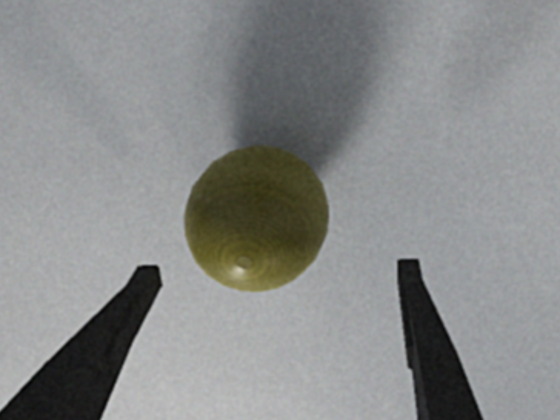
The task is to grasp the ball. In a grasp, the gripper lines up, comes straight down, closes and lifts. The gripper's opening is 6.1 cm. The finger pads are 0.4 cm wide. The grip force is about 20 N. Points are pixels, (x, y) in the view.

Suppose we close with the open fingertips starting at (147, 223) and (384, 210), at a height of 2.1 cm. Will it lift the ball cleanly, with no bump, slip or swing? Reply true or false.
true
